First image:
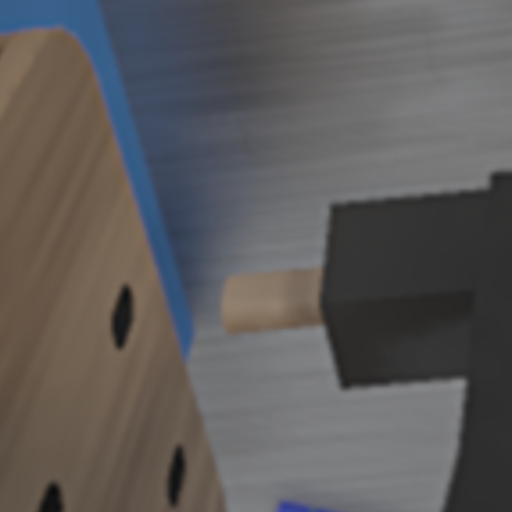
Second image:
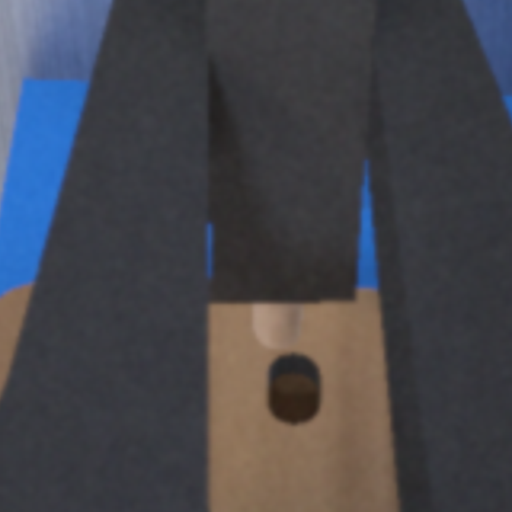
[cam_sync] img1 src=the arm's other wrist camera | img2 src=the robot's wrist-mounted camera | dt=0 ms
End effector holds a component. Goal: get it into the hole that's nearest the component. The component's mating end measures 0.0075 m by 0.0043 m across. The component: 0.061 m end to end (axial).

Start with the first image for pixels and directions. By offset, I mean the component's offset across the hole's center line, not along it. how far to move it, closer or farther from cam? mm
farther, 2 mm
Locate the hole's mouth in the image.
(123, 316)
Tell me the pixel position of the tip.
(228, 305)
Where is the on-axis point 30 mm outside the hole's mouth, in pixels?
(389, 299)
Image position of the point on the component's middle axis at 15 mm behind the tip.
(364, 292)
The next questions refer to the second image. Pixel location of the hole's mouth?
(293, 388)
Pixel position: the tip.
(277, 319)
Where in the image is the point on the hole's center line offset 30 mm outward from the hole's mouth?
(304, 183)
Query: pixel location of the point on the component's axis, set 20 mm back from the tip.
(281, 169)
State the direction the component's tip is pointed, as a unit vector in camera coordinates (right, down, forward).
[0.01, 0.81, 0.59]
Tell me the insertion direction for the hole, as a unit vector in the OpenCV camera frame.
[0.00, 0.79, 0.62]
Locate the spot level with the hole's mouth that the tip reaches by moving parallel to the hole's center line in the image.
(274, 400)
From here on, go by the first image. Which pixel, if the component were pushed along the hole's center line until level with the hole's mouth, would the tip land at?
(115, 312)
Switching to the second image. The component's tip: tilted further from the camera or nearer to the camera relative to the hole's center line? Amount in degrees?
2° nearer
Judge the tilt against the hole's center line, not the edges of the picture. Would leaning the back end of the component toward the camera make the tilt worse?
No
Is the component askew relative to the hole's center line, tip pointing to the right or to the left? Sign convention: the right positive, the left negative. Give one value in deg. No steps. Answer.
1
